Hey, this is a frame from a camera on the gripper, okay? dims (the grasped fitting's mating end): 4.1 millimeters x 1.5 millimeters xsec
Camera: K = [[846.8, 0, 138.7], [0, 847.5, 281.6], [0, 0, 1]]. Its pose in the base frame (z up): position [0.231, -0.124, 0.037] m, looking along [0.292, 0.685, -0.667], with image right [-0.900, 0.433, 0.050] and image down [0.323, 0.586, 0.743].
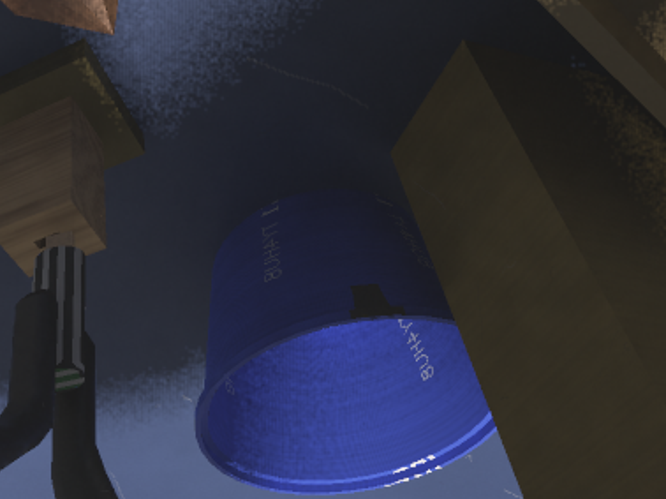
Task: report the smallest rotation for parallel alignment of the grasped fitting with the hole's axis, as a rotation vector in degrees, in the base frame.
[0, -1, 0]
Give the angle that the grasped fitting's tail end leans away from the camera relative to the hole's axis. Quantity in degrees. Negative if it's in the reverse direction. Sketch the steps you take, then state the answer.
Tip at [60, 236]
20 mm back along its center line: [56, 339]
If it were straight, that would be at [59, 339]
The difference has a component of 0.2 px further from the camera
At about 4.51 px/mm, that's 0.2 / 4.51 = 0.0 mm
Its tail end leans asin(0.0 / 20) = 0° that way
Answer: 0
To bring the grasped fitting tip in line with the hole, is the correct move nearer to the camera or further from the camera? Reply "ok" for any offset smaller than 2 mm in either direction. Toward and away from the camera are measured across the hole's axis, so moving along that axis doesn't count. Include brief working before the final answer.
Tip at [60, 236], hole at [49, 240]
Gap along the axis ≈ 0.2 mm
Pushed straight in, it lands at [60, 235]
Its miss has a component of 5.1 px nearer to the camera
Scale that way ≈ 4.6 px/mm
Offset = 5.1 / 4.6 = 1.1 mm
Answer: ok
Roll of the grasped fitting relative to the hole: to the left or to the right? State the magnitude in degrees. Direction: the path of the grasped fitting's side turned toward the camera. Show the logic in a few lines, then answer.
Across its tip, its midline runs from [48, 239] to [73, 233]
Matched to the hole, that would run from [48, 241] to [72, 232]
So it's rolled about 8° to the right
Answer: Right, 8°
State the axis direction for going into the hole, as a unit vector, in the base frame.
[0.00, 0.00, -1.00]
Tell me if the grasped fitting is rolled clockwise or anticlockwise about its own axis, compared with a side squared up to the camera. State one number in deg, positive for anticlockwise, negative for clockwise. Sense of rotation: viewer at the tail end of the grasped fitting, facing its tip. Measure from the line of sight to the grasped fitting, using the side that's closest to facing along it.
23
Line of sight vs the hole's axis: 45°
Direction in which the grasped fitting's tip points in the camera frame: [-0.04, -0.74, 0.67]
